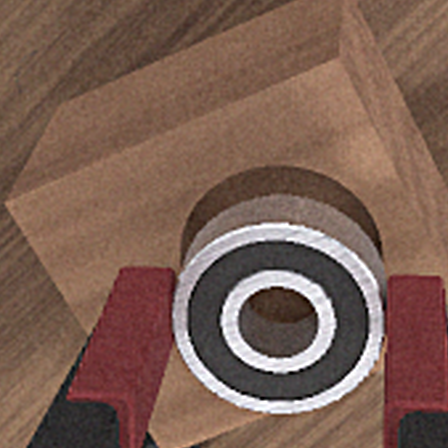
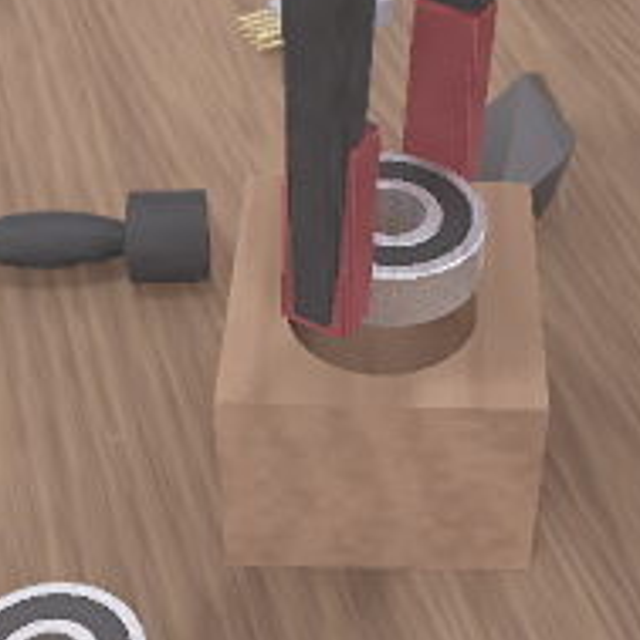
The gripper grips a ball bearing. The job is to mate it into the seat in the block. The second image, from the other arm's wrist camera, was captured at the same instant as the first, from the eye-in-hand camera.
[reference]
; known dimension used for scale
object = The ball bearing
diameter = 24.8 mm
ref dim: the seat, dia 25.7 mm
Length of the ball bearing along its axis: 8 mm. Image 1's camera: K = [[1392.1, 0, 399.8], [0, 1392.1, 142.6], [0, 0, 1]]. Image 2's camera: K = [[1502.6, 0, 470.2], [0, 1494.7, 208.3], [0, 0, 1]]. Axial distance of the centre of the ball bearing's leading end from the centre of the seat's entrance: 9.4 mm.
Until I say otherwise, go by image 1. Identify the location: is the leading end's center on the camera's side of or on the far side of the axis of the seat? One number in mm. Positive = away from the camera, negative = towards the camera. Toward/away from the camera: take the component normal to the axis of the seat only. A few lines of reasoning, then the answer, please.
Image 1: leading end at [284, 289], seat at [281, 257]
Image 2: leading end at [386, 260], seat at [382, 306]
Let g be the gap along the axis, d the offset away from image 1's camera, and s the offset to the right in image 1
s ≈ 0.8 mm
In image 1 it looks 3.7 mm out along the axis: 0.47 g + 0.88 d = 3.7
In image 2 it looks 6.1 mm out along the axis: 0.73 g + 0.37 d - 0.58 s = 6.1
Solving: g = 9.4 mm, d = -0.8 mm
Answer: -0.8
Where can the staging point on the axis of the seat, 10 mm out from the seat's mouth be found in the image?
[276, 297]
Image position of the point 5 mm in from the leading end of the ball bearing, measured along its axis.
[280, 309]
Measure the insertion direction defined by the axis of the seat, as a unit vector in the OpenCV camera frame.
[-0.02, -0.40, 0.92]
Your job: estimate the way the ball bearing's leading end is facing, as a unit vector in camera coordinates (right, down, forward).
[0.00, -0.37, 0.93]
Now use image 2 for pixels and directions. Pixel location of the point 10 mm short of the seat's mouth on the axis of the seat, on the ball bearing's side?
[384, 250]
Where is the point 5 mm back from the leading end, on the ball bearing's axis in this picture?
[388, 230]
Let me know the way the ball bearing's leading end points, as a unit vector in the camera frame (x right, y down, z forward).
[-0.09, 0.77, 0.63]
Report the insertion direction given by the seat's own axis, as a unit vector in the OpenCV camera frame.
[-0.06, 0.77, 0.63]
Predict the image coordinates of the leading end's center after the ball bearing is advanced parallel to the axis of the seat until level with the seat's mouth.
[384, 312]
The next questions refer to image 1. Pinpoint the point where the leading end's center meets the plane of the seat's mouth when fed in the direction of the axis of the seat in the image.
[288, 252]
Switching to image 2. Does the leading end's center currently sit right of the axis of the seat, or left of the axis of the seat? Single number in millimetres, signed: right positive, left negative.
+0.3
